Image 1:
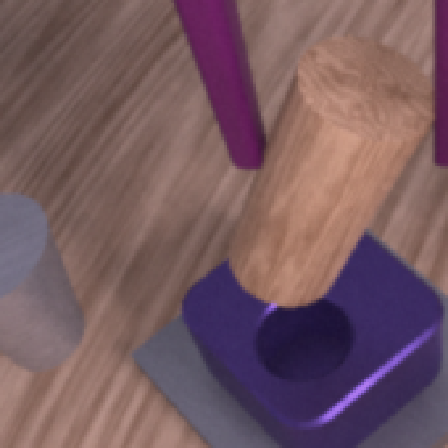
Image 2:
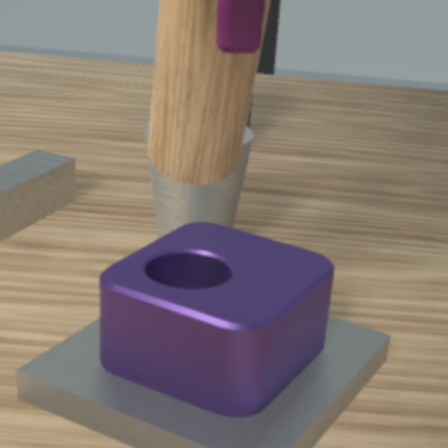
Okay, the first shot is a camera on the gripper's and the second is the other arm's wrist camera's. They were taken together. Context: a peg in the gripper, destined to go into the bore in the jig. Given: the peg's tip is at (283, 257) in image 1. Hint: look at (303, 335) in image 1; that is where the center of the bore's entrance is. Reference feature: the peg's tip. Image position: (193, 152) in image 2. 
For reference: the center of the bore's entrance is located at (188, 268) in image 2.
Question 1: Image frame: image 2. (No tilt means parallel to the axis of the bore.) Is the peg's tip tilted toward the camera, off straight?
No.
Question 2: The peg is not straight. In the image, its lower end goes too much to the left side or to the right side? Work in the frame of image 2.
left
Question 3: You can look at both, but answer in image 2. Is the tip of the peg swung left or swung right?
It's swung left.
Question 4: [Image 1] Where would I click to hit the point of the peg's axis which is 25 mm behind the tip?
(314, 192)
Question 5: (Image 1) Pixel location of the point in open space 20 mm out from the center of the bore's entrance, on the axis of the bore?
(292, 292)
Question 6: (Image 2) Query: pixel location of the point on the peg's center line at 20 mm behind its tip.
(202, 91)
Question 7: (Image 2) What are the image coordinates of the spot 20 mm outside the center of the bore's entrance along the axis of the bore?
(191, 202)
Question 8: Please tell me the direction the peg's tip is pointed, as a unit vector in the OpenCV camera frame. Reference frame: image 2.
[-0.16, 0.61, 0.77]
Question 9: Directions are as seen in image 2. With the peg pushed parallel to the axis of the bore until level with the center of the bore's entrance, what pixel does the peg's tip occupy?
(188, 268)
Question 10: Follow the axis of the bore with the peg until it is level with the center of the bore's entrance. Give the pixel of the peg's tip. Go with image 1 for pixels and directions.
(303, 335)
